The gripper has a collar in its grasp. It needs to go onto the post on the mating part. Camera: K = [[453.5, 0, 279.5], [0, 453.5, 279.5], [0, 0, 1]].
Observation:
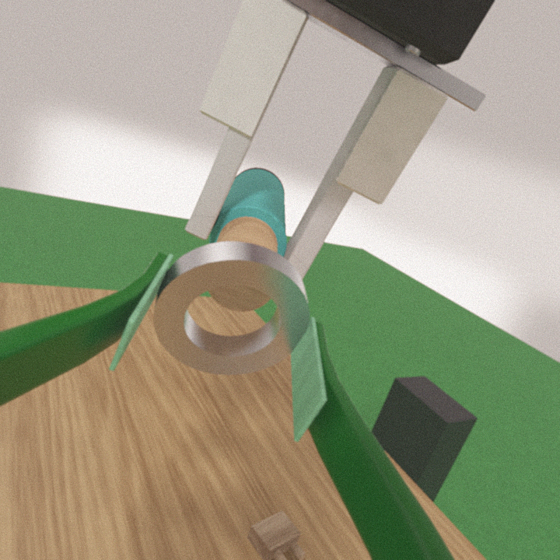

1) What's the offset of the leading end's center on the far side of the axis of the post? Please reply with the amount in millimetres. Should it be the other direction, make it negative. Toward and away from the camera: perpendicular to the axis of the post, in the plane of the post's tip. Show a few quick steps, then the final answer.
Leading end at (232, 302), post at (240, 282)
Gap along the axis ≈ 8.1 mm
Pushed straight on, it lands at (234, 292)
Its miss has a component of 10.4 px further from the camera
Scale that way ≈ 2.69 px/mm
Offset = 10.4 / 2.69 = 3.9 mm
So: +3.9
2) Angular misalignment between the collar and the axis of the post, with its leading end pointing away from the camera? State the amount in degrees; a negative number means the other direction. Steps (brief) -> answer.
If it were straight, the collar would be seen about 28° from end-on
It's seen about 40° from end-on
Its back end leans 40 - 28 = 12° further from the camera, so its leading end points nearer to the camera
So: -12
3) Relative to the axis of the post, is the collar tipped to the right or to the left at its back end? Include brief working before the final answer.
Leading end at (232, 302)
10 mm back along its center line: (233, 324)
If it were straight, that would be at (229, 318)
The difference has a component of 4.9 px to the right
At about 3.32 px/mm, that's 4.9 / 3.32 = 1.5 mm
Its back end leans asin(1.5 / 10) = 9° that way, so its leading end points to the left
So: Right
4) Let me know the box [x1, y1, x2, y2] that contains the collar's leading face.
[157, 240, 304, 354]
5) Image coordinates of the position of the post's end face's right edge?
(270, 288)
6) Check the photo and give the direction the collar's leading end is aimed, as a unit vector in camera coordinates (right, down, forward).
[-0.10, -0.61, 0.79]
